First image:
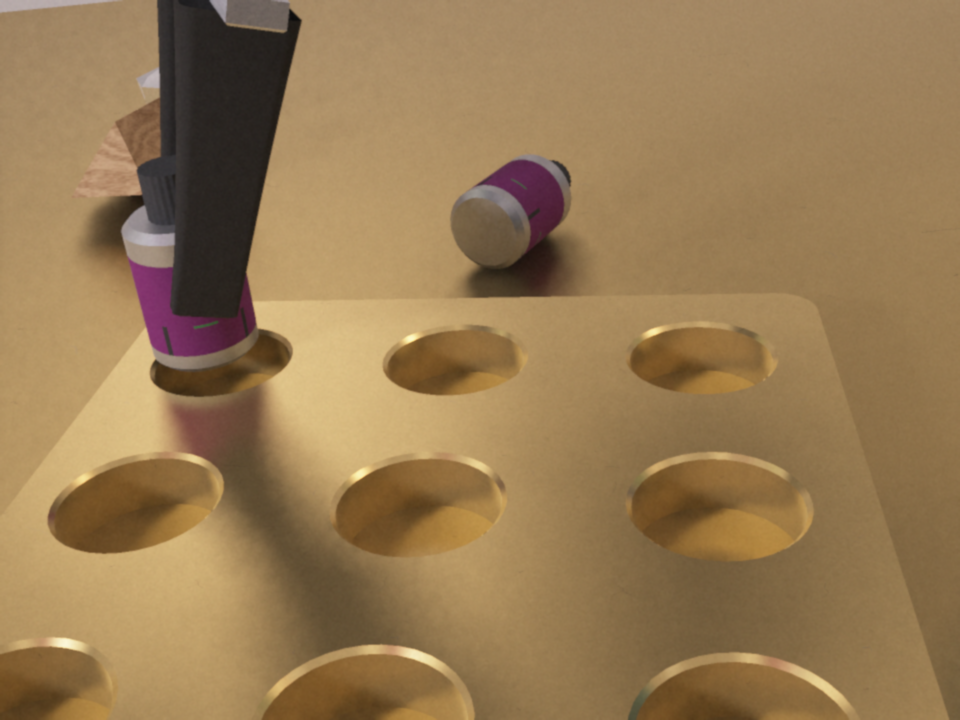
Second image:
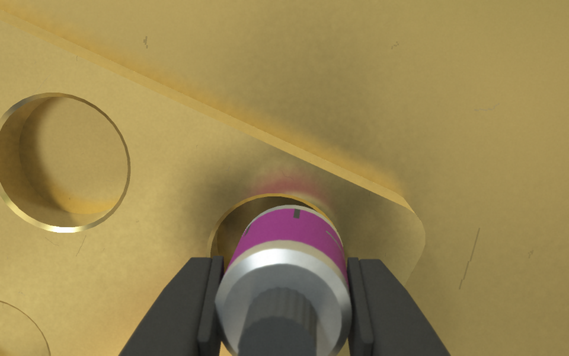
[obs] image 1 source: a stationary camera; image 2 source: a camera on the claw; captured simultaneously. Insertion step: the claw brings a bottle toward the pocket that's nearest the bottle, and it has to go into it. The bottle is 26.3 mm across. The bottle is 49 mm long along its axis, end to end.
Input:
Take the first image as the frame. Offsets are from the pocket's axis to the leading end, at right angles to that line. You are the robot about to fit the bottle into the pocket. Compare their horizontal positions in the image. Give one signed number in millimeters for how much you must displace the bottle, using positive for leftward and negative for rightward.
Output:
-3 mm
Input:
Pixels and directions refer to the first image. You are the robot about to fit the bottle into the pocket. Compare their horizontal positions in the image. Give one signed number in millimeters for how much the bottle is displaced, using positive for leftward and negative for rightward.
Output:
+3 mm
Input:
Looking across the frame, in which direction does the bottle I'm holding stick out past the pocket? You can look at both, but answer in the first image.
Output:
To the left.
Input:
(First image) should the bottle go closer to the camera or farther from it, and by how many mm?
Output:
closer to the camera, 4 mm
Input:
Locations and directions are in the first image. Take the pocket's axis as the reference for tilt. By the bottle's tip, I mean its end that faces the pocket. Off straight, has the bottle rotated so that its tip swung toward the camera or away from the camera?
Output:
Away from the camera
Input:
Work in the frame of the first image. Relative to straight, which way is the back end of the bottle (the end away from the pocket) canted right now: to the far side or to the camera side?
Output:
Camera side
